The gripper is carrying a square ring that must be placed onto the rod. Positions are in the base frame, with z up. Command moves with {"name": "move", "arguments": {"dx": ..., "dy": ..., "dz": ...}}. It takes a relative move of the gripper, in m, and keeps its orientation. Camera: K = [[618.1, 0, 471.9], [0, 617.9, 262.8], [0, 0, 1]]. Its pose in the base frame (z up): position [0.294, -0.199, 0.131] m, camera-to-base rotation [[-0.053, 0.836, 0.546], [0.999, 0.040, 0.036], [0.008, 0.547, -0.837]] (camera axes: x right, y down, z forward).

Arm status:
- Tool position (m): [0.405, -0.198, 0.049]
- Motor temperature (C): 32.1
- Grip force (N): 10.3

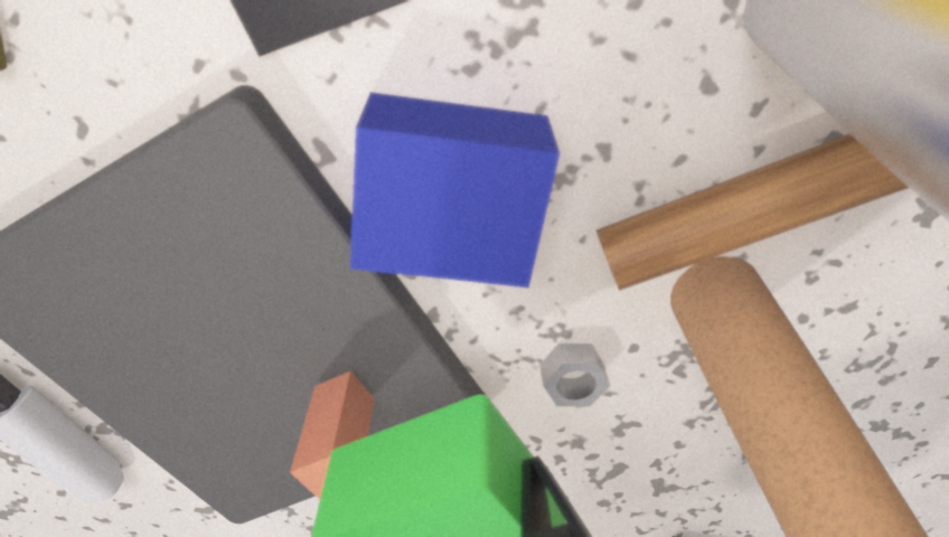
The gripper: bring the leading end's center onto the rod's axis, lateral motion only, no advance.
{"name": "move", "arguments": {"dx": 0.009, "dy": -0.028, "dz": 0.000}}
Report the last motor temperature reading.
32.1 C
